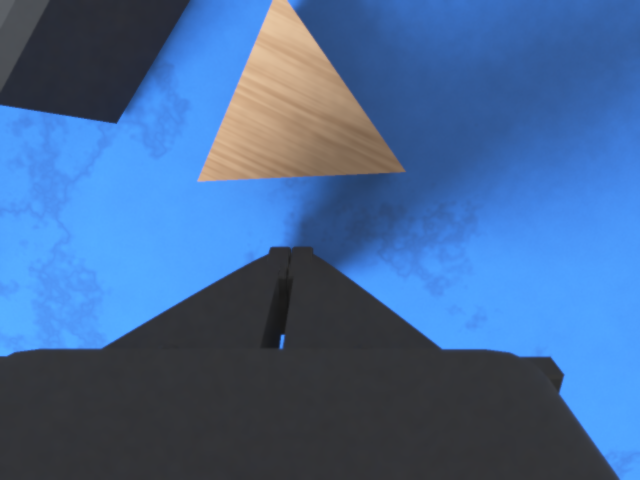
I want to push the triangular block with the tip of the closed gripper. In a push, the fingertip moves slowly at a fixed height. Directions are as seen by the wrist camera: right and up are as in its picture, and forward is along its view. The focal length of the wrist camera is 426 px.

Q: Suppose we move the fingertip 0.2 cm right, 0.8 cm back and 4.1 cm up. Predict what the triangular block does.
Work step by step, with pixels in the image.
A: The push goes from (292, 273) to (296, 139).
In the image, it goes mostly up.
The center of mass is at (296, 120).
The push's line passes through the center of mass.
Pushing up, through the center of mass, slides it with almost no turn.
Answer: It slides along with almost no turn.
